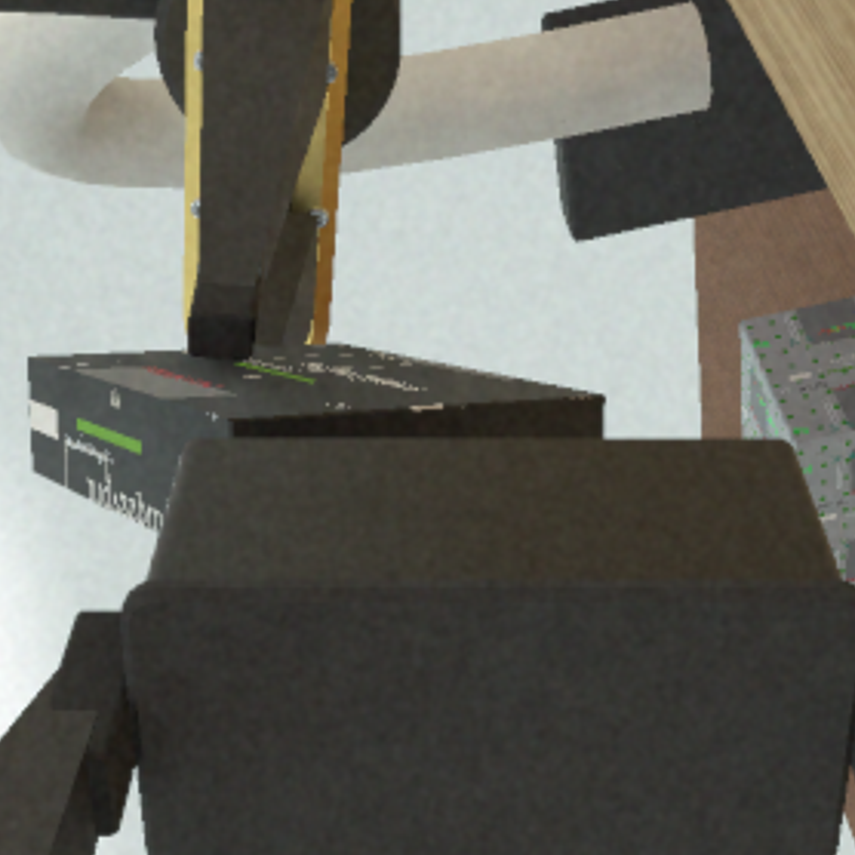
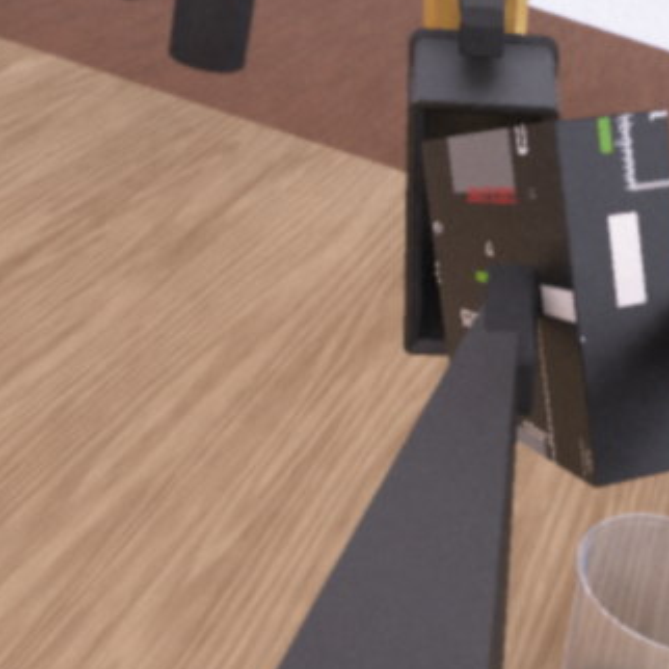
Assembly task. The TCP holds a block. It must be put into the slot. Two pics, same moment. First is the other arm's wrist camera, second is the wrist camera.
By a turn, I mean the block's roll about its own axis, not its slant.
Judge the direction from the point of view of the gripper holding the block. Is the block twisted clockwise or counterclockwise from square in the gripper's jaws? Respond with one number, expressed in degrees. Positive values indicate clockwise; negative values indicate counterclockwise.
-7
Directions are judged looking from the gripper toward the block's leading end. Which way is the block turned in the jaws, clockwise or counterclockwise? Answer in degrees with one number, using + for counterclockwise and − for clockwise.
7
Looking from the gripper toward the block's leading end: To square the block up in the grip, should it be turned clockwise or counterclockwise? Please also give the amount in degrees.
Clockwise, 7°
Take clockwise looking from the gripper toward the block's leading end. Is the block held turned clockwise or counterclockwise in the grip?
Counterclockwise
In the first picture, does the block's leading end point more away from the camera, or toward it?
Toward
